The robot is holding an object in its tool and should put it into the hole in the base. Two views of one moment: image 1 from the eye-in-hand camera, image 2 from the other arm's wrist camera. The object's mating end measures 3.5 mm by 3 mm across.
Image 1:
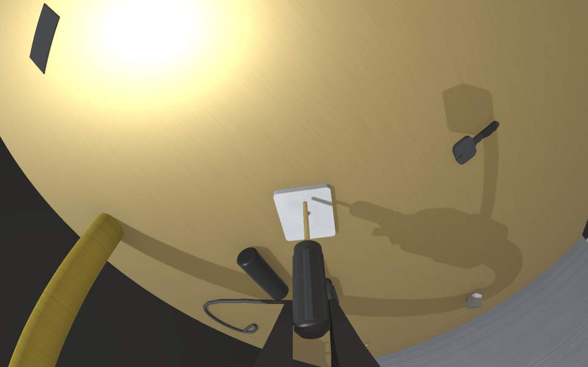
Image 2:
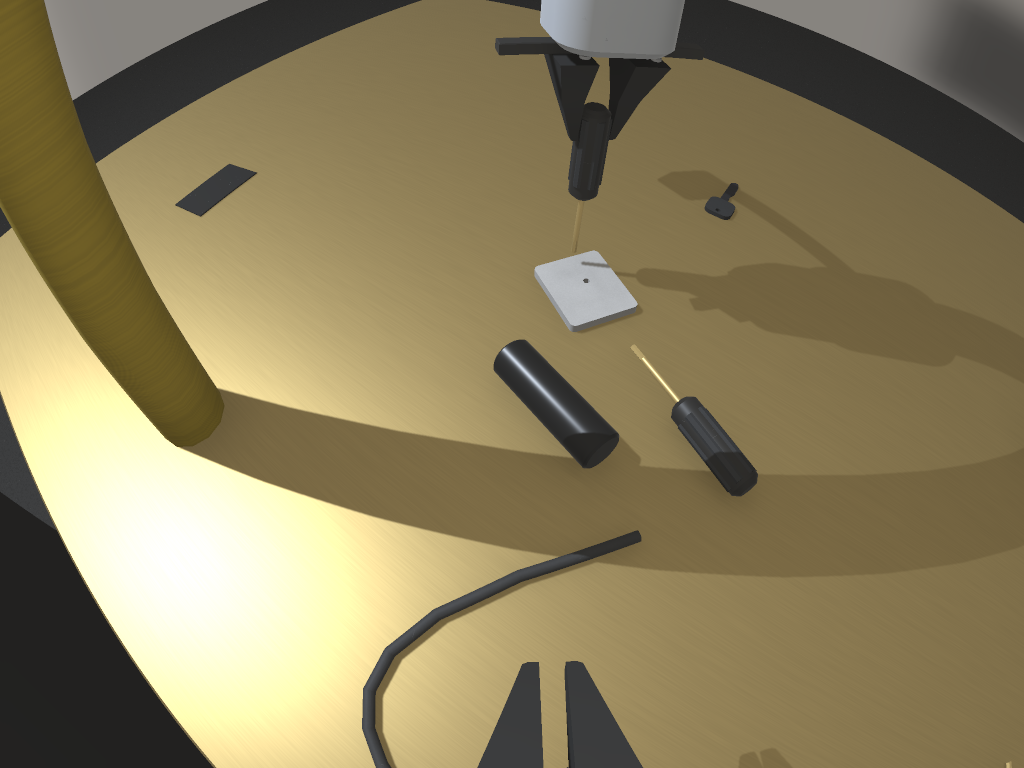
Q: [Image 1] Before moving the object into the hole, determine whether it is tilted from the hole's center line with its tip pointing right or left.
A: left

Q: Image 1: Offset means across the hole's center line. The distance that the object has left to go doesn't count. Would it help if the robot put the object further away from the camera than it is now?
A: Yes

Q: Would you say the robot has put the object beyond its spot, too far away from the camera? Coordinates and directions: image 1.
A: No

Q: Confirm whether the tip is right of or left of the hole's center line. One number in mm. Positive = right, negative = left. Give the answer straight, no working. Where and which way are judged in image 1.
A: -3

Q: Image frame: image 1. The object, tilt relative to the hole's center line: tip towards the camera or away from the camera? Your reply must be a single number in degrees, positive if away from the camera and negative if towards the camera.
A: 0

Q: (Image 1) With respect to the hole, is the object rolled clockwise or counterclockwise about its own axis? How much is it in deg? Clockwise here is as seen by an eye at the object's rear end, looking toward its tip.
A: Can't tell exactly from this view: somewhere between 32° clockwise and 22° counterclockwise. I'd look again from closer, or from another side.
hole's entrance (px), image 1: (308,213)
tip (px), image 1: (305,202)
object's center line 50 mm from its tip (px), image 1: (308,255)
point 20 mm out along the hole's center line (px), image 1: (309,230)
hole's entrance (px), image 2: (586,280)
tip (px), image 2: (573,251)
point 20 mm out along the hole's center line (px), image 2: (589,256)
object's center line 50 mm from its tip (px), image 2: (584,184)
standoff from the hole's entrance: 9 mm
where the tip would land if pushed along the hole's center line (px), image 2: (572,262)
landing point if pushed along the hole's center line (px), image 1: (305,195)

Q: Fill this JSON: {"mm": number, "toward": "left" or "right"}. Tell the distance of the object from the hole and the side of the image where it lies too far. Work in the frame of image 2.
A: {"mm": 10, "toward": "left"}
